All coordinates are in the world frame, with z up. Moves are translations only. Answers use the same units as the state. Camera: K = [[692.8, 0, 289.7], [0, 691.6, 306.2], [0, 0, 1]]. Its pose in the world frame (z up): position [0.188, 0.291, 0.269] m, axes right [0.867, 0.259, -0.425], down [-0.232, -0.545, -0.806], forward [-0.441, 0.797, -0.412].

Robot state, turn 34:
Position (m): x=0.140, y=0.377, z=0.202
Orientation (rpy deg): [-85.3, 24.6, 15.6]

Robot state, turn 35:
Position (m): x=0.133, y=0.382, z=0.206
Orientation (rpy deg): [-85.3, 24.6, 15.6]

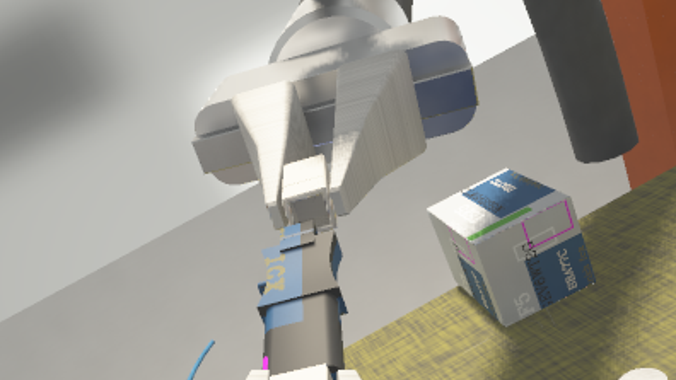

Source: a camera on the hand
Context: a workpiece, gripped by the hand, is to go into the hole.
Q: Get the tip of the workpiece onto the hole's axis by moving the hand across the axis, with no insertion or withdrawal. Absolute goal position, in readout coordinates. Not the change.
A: x=0.135, y=0.383, z=0.206
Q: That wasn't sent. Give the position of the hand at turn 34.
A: x=0.140, y=0.377, z=0.202
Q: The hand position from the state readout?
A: x=0.133, y=0.382, z=0.206
